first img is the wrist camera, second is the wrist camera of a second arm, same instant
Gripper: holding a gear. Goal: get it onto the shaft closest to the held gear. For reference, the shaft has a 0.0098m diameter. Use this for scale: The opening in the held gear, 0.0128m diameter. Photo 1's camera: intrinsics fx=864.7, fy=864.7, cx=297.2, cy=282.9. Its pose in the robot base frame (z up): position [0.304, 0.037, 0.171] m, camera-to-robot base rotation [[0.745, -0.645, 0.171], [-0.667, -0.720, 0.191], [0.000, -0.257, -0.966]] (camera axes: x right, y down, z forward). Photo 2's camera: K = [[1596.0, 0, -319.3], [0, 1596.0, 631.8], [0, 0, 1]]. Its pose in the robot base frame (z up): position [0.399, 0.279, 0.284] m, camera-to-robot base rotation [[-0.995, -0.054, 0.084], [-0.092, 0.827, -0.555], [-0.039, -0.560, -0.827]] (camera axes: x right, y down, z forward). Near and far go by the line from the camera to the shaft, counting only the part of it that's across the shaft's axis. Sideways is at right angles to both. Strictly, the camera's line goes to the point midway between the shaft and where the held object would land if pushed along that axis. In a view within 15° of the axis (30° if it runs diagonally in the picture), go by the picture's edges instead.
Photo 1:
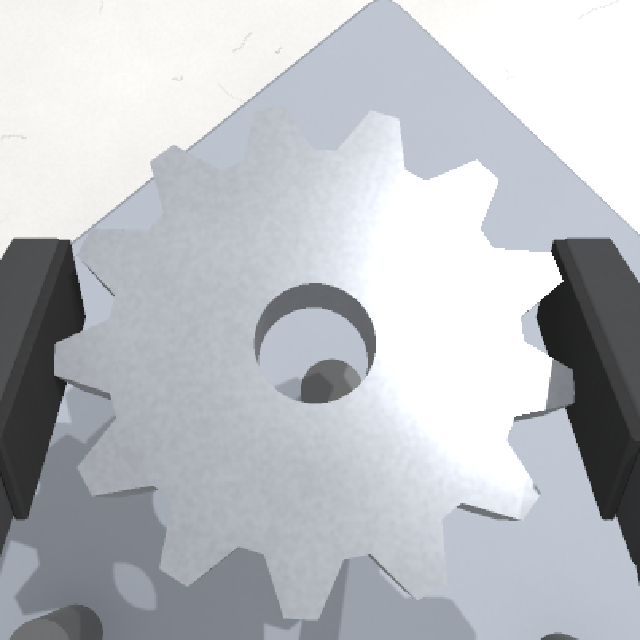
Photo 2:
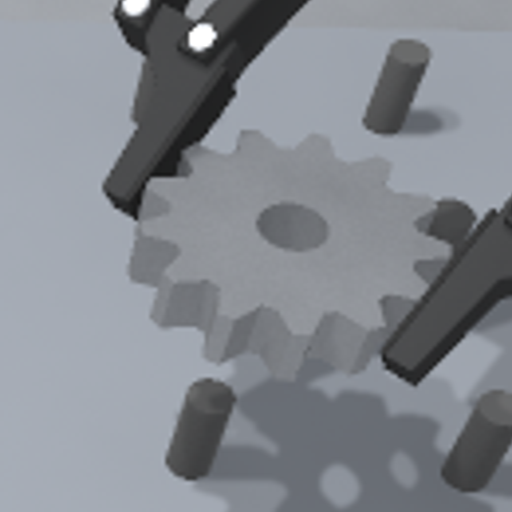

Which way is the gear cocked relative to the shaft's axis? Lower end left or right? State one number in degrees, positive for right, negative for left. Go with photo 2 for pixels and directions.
0
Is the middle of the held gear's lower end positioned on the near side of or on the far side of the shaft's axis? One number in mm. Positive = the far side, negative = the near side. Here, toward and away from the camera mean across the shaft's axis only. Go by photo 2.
0.0
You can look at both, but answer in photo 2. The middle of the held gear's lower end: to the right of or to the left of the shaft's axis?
right
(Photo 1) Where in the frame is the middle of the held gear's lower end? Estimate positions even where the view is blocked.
(313, 360)
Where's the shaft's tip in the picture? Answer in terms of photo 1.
(331, 389)
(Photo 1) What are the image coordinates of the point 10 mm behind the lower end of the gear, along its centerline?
(314, 344)
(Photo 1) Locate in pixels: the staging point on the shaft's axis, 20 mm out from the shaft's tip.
(337, 369)
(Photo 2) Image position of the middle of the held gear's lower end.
(276, 273)
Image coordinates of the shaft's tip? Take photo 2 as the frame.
(211, 396)
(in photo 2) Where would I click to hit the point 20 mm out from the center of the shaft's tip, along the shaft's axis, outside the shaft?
(235, 326)
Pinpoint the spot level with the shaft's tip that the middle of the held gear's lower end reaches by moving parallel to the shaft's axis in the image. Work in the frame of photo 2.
(229, 401)
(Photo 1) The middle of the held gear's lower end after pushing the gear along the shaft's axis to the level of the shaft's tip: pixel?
(309, 399)
